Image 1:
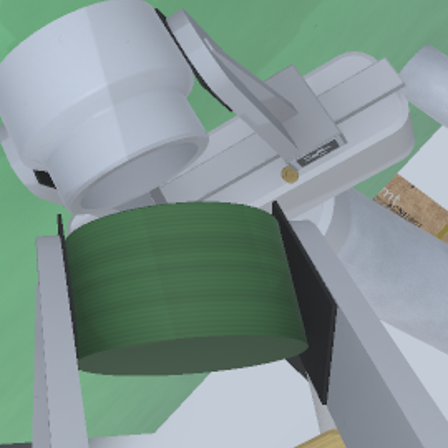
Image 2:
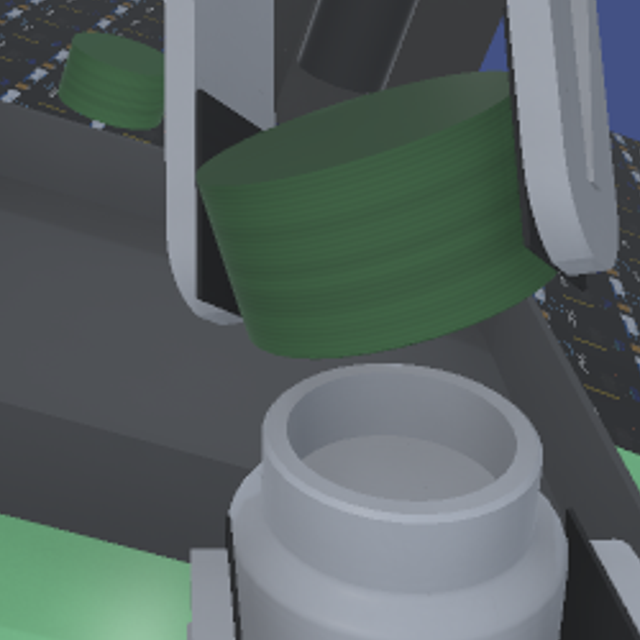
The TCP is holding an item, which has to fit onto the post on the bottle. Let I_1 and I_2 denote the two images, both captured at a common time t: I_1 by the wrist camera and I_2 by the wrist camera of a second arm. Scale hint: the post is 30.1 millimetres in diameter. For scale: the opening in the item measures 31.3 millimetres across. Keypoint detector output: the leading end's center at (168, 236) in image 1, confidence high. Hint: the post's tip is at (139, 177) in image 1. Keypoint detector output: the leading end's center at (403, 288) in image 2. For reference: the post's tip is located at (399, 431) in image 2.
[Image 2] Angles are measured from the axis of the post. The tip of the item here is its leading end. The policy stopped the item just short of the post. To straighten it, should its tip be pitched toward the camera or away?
Its tip should be pitched away from the camera.
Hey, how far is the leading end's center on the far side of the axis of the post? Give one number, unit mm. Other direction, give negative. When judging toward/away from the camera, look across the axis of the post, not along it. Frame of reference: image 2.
8.4
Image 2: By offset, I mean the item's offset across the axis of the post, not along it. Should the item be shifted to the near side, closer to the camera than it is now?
Yes
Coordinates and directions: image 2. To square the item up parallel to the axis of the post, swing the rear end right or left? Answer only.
Right
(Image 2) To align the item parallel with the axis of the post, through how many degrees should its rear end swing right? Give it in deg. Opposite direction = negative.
19
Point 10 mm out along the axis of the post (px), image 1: (165, 225)
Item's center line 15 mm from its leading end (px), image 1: (183, 329)
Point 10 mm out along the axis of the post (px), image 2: (404, 351)
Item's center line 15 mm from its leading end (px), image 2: (364, 162)
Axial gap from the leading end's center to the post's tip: 13.3 mm
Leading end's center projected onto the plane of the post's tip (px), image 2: (397, 390)
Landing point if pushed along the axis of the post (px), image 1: (131, 168)
